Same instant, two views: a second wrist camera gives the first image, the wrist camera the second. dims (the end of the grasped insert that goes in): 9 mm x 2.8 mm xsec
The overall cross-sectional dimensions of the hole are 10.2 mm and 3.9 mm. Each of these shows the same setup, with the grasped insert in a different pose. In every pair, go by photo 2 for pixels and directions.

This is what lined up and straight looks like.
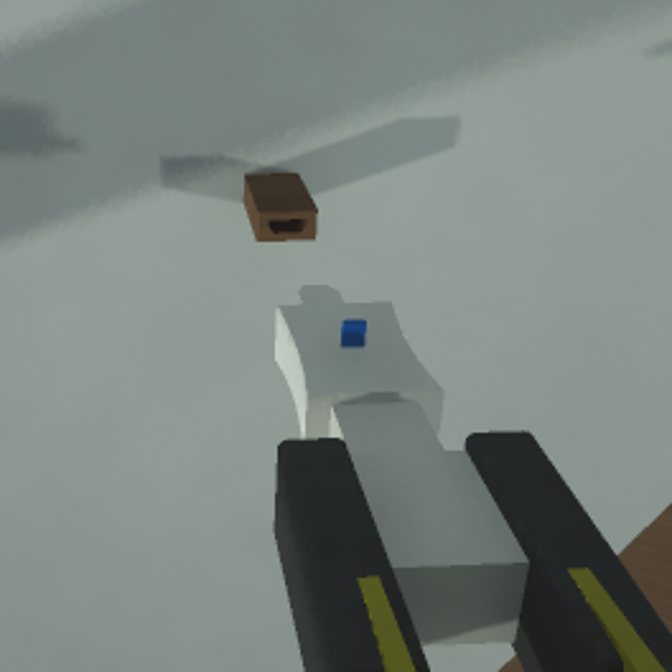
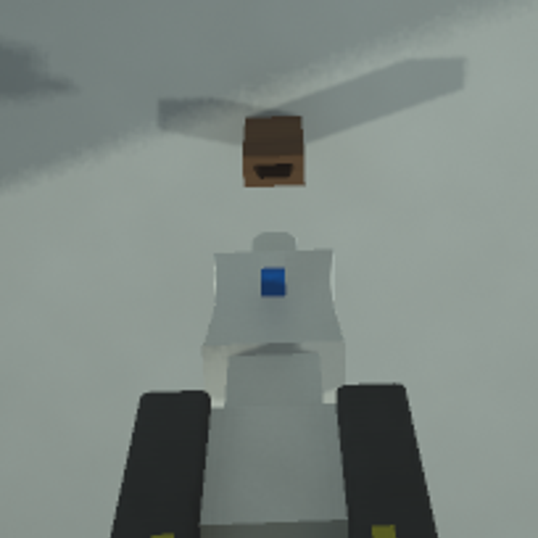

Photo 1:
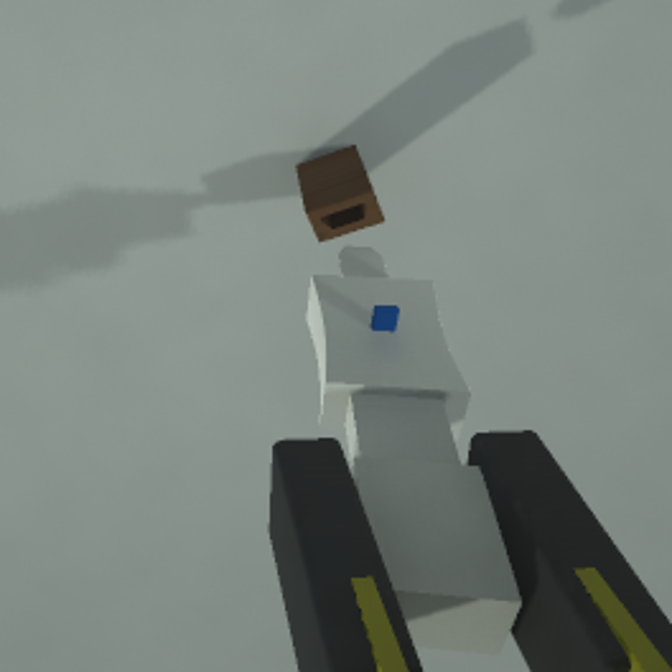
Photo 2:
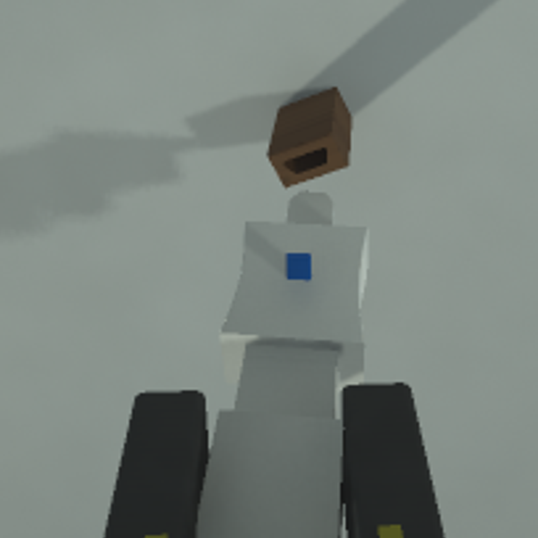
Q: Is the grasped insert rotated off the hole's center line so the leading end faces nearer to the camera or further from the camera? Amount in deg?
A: 8° nearer

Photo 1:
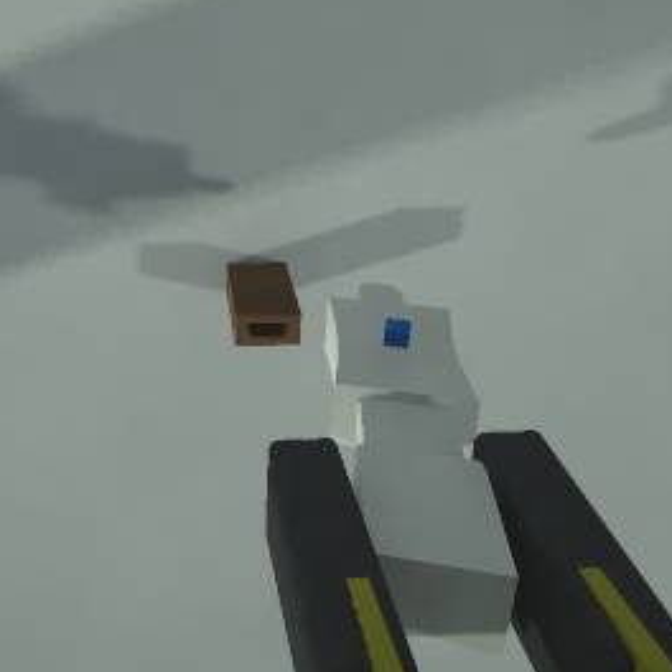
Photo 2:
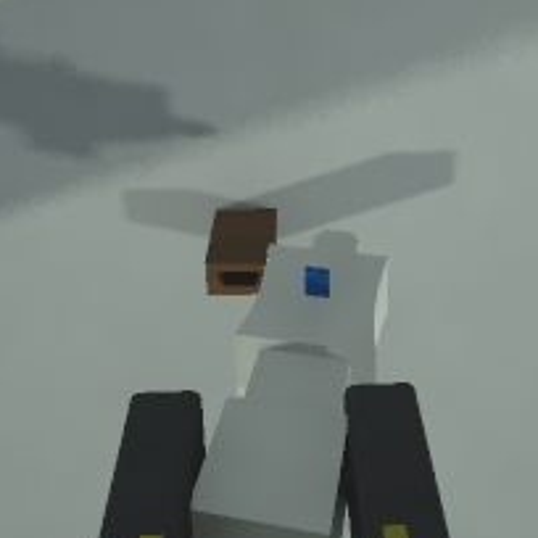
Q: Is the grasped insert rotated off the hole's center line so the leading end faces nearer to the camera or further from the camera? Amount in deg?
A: 1° nearer

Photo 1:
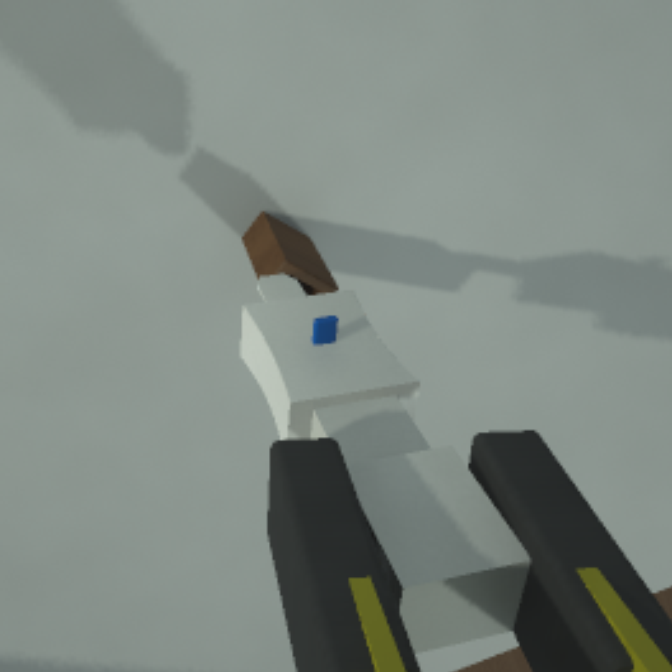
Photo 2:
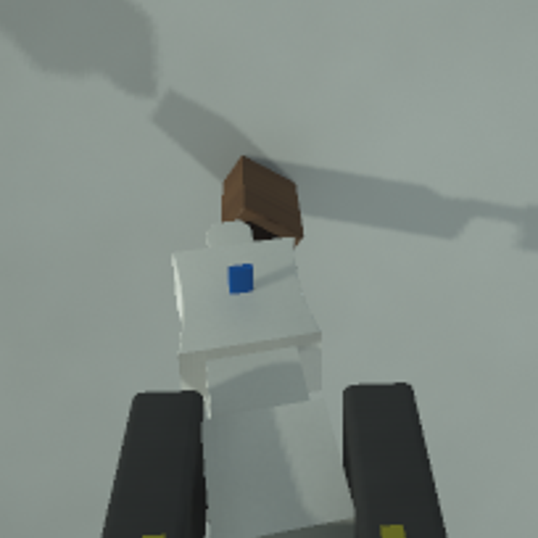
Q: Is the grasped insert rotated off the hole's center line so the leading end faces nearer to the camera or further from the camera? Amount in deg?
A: 2° nearer
